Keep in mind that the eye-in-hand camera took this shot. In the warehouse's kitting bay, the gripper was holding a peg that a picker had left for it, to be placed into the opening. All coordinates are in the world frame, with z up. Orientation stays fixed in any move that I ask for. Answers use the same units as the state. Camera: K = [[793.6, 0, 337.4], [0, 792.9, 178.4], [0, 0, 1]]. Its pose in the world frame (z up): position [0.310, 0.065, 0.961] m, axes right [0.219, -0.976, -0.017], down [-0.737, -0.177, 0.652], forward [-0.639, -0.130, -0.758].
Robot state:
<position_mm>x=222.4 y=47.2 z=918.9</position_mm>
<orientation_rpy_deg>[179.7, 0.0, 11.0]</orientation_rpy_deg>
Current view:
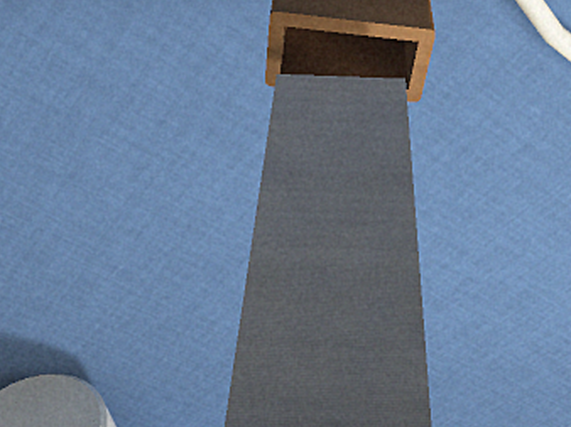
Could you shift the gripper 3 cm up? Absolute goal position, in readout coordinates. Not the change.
x=222.4 y=47.2 z=948.9
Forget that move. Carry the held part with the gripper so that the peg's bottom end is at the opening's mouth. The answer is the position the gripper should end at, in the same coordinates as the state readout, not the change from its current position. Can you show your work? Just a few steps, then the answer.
Now at x=222.4 y=47.2 z=918.9
Move by x=2.9 y=-0.8 z=-9.8
x: 222.4 + 2.9 = 225.3
y: 47.2 - 0.8 = 46.4
z: 918.9 - 9.8 = 909.1
Answer: x=225.3 y=46.4 z=909.1
